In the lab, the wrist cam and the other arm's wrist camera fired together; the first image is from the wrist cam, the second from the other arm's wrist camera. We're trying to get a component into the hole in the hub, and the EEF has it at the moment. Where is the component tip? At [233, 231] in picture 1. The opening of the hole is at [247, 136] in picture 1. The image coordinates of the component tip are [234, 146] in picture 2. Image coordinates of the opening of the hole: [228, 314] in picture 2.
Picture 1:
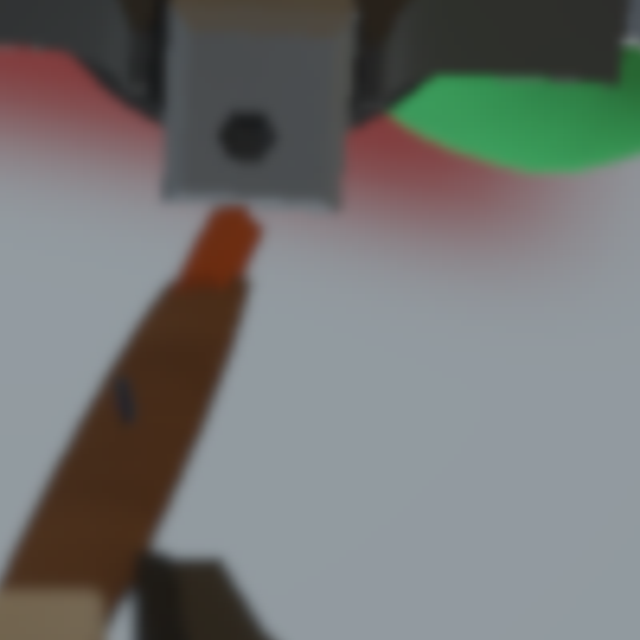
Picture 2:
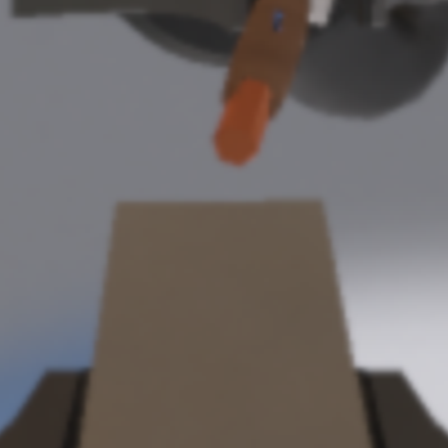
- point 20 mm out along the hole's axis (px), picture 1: [246, 231]
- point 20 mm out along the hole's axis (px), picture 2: [224, 199]
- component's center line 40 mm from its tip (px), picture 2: [281, 15]
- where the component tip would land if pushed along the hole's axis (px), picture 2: [242, 285]
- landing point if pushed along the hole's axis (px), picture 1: [235, 106]
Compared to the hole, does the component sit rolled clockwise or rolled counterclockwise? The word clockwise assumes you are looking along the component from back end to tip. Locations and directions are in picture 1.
counterclockwise
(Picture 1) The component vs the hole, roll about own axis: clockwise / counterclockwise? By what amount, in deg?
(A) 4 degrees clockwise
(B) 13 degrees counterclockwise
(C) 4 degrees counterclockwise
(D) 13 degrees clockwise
B
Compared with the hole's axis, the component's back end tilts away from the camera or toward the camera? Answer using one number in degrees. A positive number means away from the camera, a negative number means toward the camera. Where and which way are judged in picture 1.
-1
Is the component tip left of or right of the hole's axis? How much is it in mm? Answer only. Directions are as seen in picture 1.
left, 1.0 mm
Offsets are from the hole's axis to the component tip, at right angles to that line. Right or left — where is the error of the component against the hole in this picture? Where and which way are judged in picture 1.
Left
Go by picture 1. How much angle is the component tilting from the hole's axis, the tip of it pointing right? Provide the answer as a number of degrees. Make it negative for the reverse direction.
10
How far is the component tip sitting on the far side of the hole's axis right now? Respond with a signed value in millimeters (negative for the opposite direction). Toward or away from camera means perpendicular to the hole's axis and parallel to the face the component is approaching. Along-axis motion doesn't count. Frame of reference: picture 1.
-2.6
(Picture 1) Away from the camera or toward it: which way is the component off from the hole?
toward
